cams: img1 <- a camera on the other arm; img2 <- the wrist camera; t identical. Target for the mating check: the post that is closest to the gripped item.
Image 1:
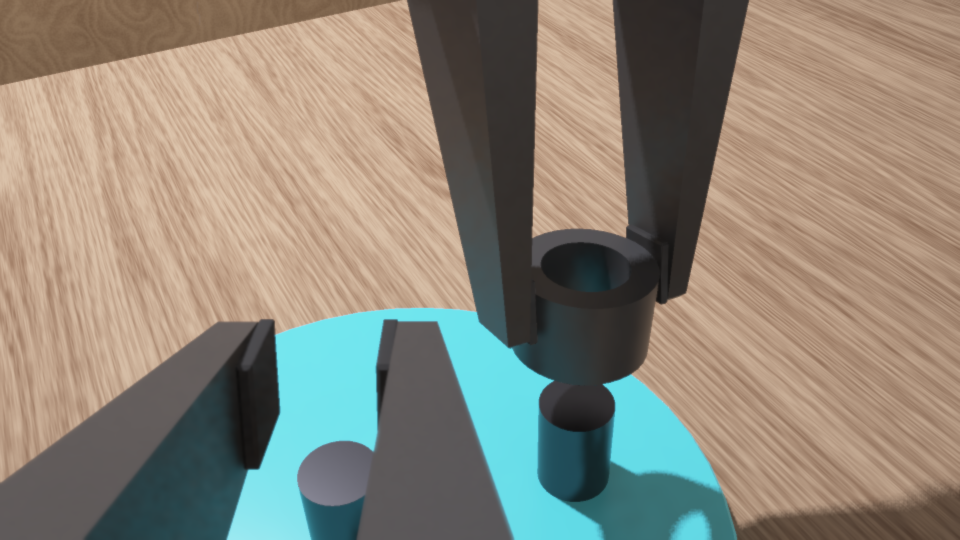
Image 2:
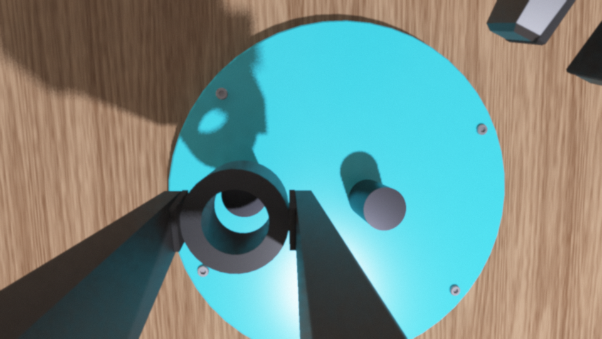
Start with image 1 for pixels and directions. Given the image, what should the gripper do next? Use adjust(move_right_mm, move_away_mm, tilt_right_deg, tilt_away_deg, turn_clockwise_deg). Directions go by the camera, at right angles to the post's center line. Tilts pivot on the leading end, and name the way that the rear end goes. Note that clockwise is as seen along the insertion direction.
adjust(0.4, -0.2, -2, -4, 0)
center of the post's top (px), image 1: (576, 403)
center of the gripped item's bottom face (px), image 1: (578, 340)
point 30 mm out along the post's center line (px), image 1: (582, 308)
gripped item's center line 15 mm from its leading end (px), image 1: (583, 287)
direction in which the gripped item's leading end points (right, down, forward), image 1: [-0.02, 0.83, 0.55]
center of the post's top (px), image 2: (244, 194)
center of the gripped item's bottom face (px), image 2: (243, 205)
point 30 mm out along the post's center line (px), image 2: (240, 210)
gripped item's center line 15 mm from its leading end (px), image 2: (237, 217)
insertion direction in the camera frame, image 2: [-0.11, -0.10, 0.99]
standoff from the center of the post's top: 20 mm
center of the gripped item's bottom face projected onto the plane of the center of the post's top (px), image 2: (245, 195)
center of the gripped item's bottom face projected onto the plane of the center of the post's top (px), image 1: (575, 402)
